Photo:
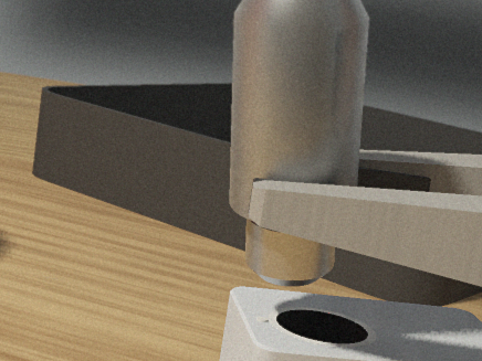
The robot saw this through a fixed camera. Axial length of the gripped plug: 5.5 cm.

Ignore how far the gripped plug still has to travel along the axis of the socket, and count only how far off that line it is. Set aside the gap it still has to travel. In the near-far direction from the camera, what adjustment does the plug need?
Move it nearer the camera.
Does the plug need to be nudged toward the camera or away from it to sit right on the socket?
Toward it
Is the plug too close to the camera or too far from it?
Too far
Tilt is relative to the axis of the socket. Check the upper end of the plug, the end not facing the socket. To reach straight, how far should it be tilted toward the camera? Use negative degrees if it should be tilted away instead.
-10.1°
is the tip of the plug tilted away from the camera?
yes
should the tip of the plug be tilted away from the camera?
no
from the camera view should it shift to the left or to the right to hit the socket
to the right
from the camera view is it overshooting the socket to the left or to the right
to the left
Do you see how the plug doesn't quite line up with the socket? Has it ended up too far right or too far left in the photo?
It's ended up too far left.
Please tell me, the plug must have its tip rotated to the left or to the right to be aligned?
To the left.
